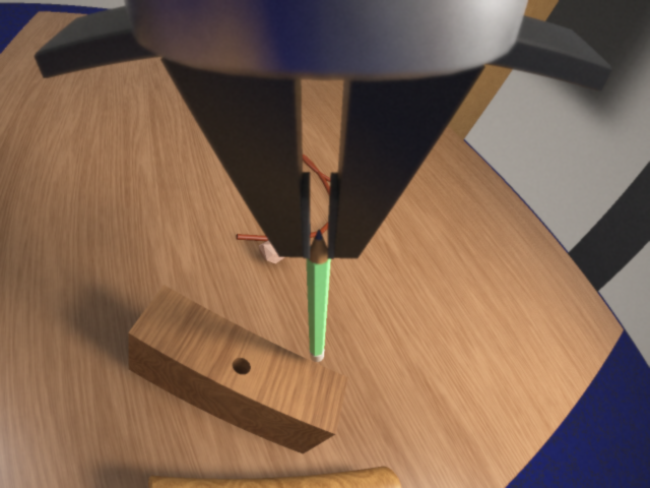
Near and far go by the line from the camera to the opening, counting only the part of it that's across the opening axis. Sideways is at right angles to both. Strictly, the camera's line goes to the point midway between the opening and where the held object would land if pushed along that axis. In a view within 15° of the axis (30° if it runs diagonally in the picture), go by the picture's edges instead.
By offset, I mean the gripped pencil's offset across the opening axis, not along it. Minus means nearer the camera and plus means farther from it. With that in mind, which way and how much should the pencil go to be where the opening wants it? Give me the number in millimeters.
-30.5 mm

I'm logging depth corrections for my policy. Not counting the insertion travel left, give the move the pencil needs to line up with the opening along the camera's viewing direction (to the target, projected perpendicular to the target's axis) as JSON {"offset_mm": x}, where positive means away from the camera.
{"offset_mm": -30.5}

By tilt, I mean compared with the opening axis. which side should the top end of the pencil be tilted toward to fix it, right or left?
right

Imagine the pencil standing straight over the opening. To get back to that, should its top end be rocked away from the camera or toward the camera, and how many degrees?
Away from the camera, 24 degrees.

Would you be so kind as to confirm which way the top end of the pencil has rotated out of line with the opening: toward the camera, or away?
Toward

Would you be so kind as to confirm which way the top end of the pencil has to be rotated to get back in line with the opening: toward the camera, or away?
Away

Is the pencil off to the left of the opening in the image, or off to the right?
It's off to the right.

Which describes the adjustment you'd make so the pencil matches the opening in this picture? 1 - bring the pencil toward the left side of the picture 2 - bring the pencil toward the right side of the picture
1
